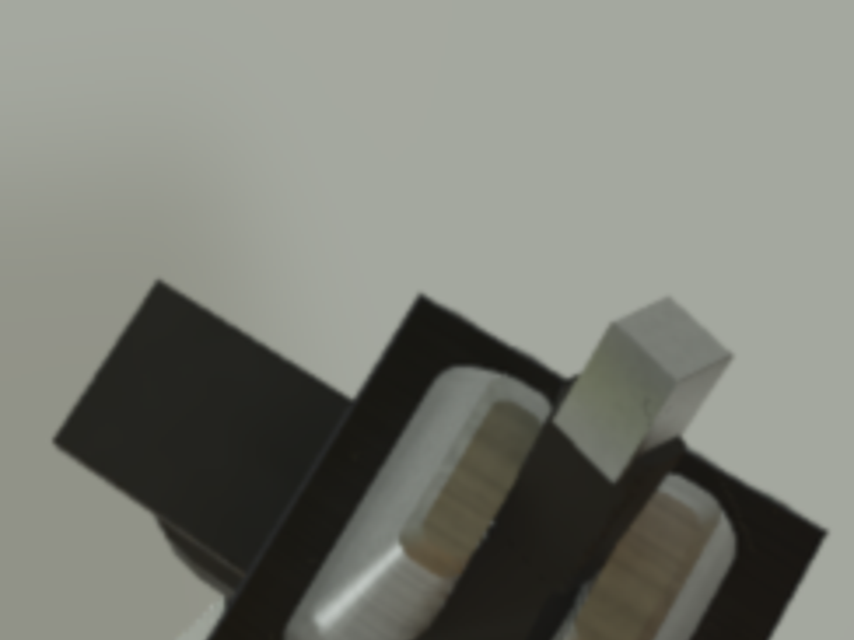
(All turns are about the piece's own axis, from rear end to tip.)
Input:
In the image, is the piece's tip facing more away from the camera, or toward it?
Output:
toward
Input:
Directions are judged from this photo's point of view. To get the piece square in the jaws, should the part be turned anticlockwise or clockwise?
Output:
anticlockwise
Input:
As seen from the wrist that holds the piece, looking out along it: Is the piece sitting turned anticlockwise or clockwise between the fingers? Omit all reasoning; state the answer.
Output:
anticlockwise
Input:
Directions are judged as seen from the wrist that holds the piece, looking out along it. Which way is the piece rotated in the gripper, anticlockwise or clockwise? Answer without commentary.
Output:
anticlockwise
